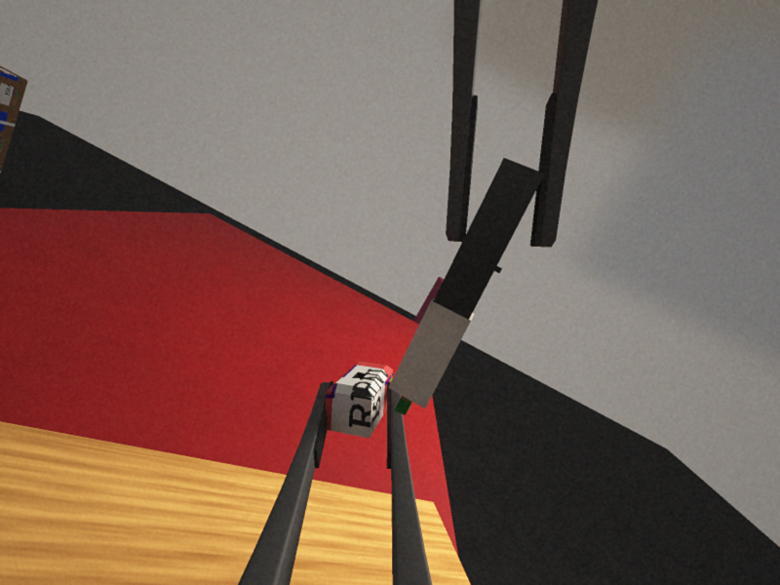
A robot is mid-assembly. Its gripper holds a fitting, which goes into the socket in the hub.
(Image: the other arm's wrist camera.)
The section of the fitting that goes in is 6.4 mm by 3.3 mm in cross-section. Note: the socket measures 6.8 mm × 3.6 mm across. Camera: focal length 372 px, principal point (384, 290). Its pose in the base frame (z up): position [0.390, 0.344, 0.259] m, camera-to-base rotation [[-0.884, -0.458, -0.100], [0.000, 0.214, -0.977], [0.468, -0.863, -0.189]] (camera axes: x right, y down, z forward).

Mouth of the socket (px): (359, 375)
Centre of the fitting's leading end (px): (402, 409)
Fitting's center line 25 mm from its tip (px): (440, 334)
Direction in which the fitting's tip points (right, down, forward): [-0.41, 0.89, 0.20]
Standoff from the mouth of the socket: 1.0 mm
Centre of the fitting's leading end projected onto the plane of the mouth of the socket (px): (401, 412)
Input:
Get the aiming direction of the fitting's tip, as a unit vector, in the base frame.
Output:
[-0.07, -0.01, -1.00]
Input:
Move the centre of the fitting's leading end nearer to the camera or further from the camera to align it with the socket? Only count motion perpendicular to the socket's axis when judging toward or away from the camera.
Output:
Further
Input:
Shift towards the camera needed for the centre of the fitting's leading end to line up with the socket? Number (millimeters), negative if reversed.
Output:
-28.1
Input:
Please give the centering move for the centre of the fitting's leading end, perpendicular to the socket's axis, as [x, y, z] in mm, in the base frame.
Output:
[11.5, -28.2, -8.1]
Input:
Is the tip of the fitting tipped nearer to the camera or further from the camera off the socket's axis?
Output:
Further
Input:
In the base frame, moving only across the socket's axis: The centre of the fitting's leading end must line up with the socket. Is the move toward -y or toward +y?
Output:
-y
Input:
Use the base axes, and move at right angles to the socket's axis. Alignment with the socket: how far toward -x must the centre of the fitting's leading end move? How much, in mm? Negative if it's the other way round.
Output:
-11.5
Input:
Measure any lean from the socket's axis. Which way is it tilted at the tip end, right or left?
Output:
left
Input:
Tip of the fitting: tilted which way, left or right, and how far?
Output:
20° to the left
